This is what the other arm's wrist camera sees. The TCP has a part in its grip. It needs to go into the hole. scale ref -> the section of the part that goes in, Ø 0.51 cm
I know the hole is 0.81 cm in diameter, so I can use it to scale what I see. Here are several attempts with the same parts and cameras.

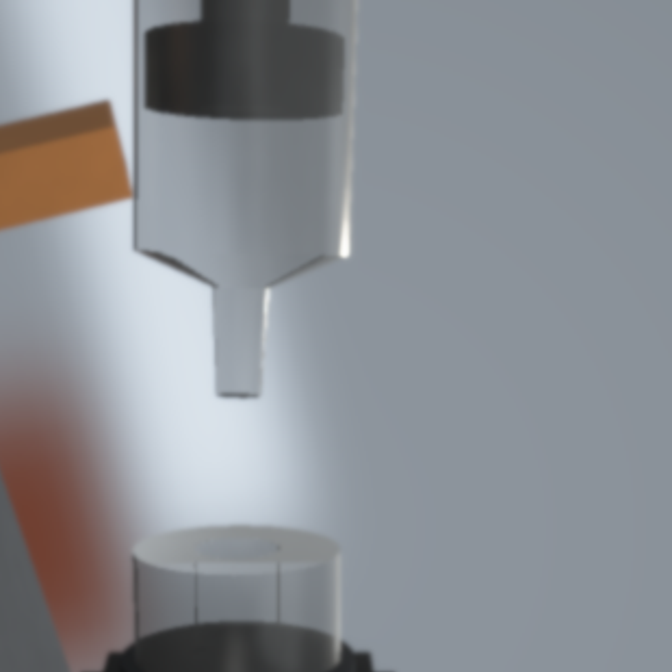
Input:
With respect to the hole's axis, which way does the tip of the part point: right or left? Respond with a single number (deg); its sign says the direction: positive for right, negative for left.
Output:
-1

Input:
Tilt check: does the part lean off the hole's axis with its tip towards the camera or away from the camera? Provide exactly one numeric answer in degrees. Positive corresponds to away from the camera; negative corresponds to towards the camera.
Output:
-1

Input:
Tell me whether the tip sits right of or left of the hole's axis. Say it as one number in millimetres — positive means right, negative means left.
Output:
0

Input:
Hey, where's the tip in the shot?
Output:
[238, 395]

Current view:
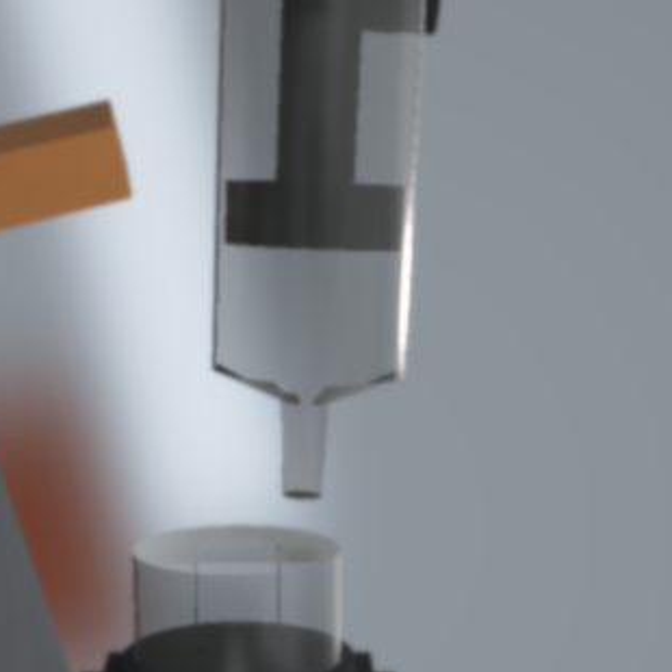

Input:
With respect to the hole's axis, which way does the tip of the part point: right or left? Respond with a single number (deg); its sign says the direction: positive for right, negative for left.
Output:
-2

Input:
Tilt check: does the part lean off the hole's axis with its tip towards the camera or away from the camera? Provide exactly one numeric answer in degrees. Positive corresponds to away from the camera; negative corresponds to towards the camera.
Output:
+1

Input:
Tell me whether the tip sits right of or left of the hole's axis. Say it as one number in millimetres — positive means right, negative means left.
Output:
+6

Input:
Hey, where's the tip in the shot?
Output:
[302, 495]

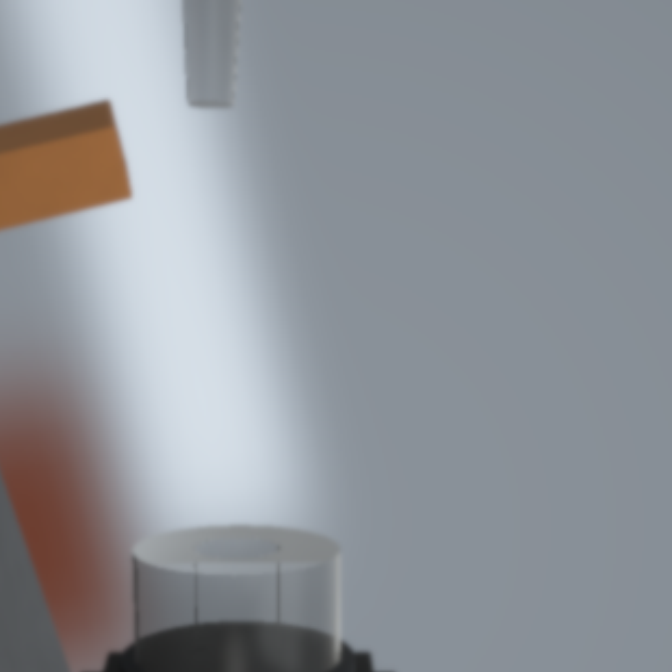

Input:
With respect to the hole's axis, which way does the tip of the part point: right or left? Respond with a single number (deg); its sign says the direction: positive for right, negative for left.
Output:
-1

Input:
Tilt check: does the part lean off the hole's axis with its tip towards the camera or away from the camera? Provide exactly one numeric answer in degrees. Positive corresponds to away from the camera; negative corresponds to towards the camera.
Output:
-4

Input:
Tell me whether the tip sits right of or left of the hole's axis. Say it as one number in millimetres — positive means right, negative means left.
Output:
-2

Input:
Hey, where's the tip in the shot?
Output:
[210, 104]
